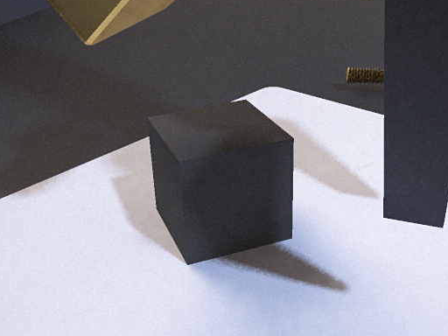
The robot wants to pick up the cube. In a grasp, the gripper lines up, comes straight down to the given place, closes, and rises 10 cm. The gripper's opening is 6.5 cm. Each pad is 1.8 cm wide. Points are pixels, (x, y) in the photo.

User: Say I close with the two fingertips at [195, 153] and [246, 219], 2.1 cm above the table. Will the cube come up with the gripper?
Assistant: Yes.
